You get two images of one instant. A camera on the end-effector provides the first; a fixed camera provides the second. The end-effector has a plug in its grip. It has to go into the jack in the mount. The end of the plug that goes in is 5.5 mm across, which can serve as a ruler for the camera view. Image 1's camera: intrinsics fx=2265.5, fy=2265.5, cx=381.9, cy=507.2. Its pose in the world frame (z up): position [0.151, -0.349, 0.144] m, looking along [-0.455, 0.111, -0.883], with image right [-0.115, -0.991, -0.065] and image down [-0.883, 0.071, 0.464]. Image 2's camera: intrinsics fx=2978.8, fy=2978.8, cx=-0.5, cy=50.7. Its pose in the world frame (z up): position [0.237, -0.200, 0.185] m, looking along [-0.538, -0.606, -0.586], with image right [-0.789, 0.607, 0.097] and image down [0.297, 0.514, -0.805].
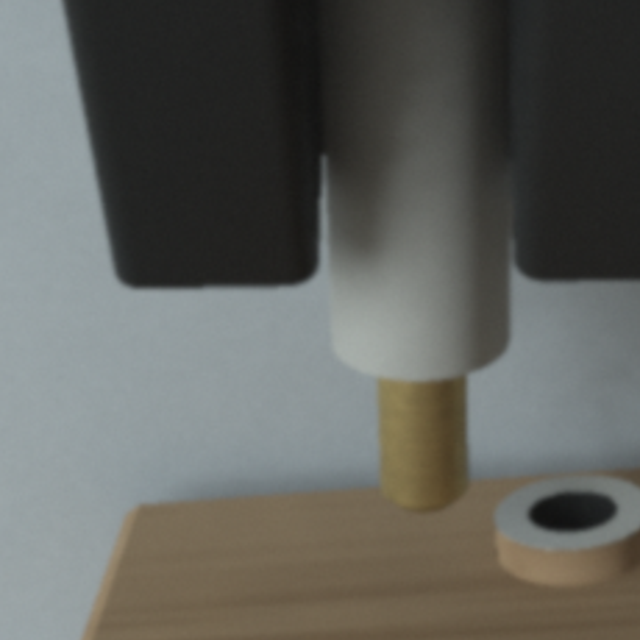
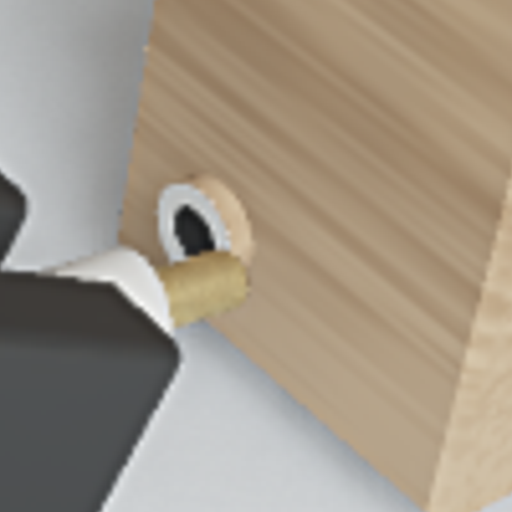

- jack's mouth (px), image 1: (572, 511)
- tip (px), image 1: (424, 497)
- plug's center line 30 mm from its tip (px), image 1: (413, 34)
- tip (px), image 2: (235, 276)
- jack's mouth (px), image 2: (194, 235)
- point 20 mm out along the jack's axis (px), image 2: (21, 311)
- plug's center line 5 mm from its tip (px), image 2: (189, 290)
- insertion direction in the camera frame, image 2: [0.79, -0.30, 0.54]
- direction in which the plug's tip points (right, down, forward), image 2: [0.83, -0.21, 0.51]
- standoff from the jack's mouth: 3.5 mm
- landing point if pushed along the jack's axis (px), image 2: (265, 263)
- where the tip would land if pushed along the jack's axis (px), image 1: (430, 546)
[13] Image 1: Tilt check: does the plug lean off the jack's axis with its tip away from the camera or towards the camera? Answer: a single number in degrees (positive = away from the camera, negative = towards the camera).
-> 4
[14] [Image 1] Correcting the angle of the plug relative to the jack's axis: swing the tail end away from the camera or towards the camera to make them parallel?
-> away
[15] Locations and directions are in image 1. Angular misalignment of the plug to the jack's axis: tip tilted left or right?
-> left
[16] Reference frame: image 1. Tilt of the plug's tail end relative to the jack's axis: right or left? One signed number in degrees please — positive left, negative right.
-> -5
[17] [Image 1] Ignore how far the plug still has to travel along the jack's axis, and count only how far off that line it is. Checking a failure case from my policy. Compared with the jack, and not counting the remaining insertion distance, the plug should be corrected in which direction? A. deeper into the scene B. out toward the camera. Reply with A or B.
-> A
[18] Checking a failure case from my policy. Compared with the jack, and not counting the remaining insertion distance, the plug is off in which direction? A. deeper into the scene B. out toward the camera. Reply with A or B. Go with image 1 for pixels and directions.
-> B
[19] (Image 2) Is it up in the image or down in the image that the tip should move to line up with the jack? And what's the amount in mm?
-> up, 4.8 mm
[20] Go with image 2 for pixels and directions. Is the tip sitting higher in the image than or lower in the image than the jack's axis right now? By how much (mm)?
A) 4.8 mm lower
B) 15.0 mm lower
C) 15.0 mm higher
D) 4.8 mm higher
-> A
